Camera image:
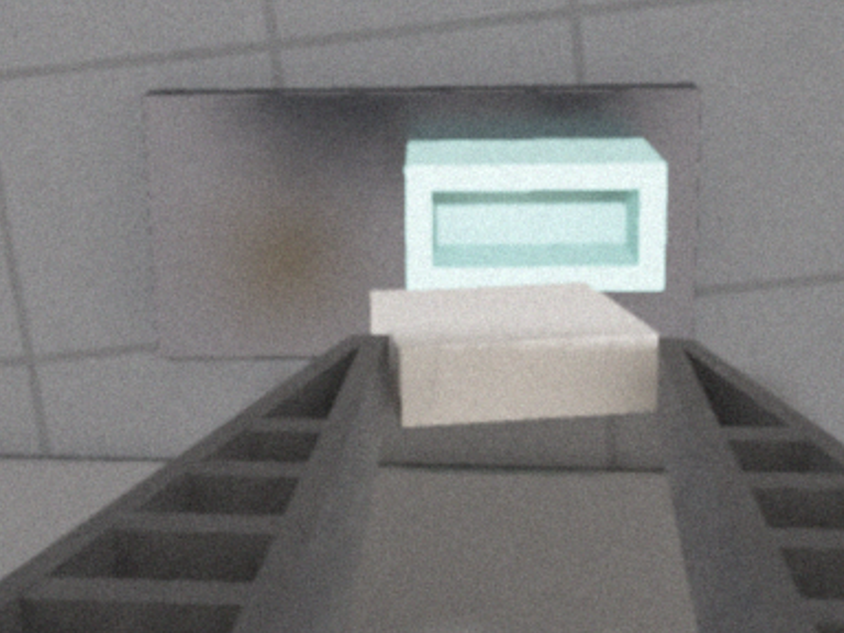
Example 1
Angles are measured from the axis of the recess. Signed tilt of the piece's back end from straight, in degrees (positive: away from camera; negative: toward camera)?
-3°

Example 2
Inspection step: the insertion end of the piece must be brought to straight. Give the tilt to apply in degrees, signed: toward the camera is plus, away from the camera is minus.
3°

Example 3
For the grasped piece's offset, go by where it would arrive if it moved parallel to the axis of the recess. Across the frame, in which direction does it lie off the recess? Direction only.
left

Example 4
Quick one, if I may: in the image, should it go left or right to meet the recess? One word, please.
right

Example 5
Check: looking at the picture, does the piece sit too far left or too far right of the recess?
Too far left

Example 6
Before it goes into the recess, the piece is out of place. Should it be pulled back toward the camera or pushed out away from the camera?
Pulled back

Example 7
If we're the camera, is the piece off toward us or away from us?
away from us

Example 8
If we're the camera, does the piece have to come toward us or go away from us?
toward us

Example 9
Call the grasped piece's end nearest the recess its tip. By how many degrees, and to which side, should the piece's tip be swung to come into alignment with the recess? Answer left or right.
9 degrees, right

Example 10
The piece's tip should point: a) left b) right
b

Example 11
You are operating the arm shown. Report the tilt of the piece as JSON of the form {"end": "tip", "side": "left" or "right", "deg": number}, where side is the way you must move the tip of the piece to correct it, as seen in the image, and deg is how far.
{"end": "tip", "side": "right", "deg": 9}
